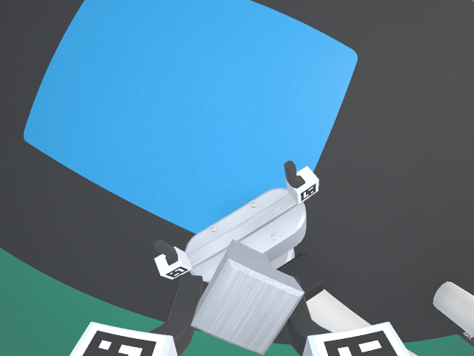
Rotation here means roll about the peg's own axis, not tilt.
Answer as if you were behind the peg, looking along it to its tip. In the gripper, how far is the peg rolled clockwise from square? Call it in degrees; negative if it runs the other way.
28
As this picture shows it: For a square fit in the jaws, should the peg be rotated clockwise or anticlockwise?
anticlockwise
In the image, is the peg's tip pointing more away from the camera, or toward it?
away
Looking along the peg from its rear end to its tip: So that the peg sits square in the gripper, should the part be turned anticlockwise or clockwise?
anticlockwise
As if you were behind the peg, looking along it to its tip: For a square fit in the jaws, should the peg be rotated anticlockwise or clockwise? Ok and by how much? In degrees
28° anticlockwise
